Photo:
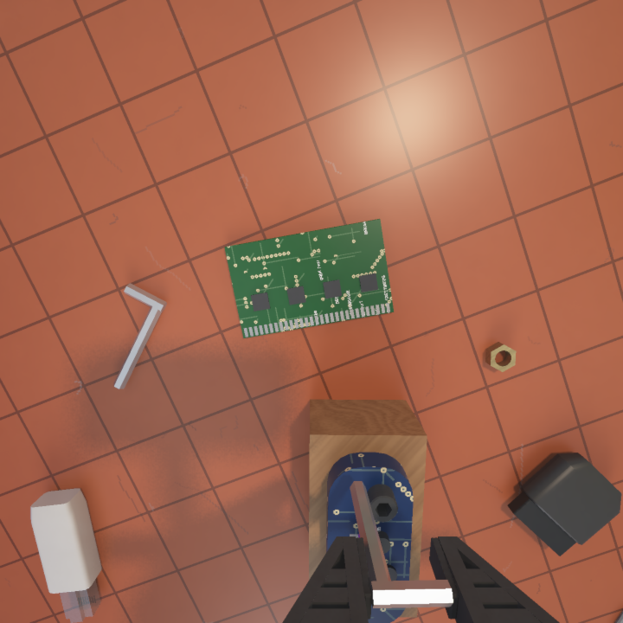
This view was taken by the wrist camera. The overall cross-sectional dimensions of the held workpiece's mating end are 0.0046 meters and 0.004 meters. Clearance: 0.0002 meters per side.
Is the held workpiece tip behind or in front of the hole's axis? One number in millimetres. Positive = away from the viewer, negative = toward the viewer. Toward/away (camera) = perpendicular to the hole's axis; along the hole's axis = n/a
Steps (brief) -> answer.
Leading end at (357, 486), hole at (383, 509)
Gap along the axis ≈ 3.0 mm
Pushed straight in, it lands at (356, 480)
Its miss has a component of 33.9 px toward the viewer
Scale that way ≈ 3.05 px/mm
Offset = 33.9 / 3.05 = 11.1 mm
Answer: -11.1
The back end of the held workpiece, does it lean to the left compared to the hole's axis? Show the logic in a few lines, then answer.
Leading end at (357, 486)
30 mm back along its center line: (376, 564)
If it were straight, that would be at (372, 566)
The difference has a component of 3.8 px to the right
At about 4.58 px/mm, that's 3.8 / 4.58 = 0.8 mm
Its back end leans asin(0.8 / 30) = 2° that way, so its leading end points to the left
Answer: No
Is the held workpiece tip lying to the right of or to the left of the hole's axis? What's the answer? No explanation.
Left
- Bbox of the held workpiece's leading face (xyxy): [350, 480, 365, 493]
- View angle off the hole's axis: 36°
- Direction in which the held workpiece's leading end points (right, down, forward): [-0.03, -0.15, 0.99]
